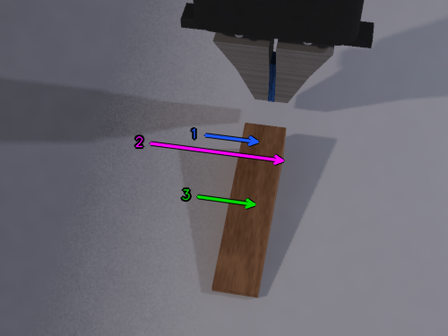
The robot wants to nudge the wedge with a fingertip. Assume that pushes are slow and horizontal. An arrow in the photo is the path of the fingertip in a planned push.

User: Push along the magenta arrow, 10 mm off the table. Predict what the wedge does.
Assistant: It slides, and turns clockwise by about 35° (seen from above).
